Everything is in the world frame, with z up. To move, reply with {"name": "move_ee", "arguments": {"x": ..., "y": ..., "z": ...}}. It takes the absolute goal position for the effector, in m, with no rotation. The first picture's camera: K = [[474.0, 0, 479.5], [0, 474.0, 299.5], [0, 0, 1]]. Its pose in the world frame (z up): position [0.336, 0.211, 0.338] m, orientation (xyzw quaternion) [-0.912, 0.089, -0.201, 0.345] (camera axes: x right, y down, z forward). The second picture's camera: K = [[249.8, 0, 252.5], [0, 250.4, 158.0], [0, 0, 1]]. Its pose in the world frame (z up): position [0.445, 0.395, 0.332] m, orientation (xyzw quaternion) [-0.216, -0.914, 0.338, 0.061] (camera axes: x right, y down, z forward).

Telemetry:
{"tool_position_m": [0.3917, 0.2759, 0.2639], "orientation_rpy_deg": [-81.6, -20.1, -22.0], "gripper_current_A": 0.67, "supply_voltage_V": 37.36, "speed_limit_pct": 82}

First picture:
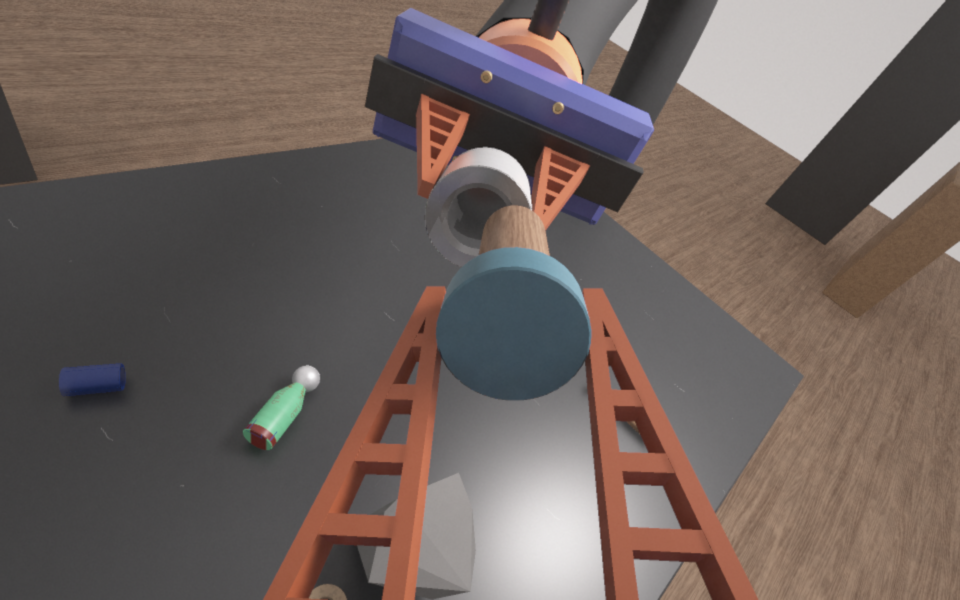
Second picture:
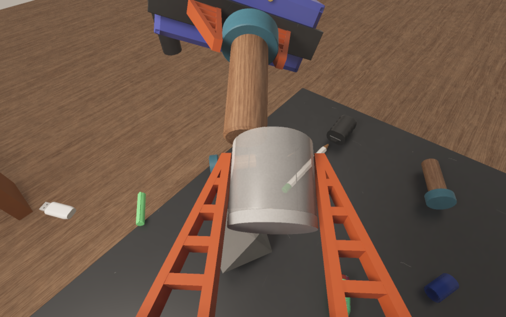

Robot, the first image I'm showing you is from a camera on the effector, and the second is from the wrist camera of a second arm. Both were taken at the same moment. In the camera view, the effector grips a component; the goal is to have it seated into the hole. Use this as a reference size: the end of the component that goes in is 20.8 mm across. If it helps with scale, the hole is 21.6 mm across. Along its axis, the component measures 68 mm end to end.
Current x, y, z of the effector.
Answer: [0.3917, 0.2759, 0.2639]
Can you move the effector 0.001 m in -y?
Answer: {"name": "move_ee", "arguments": {"x": 0.3917, "y": 0.2749, "z": 0.2639}}
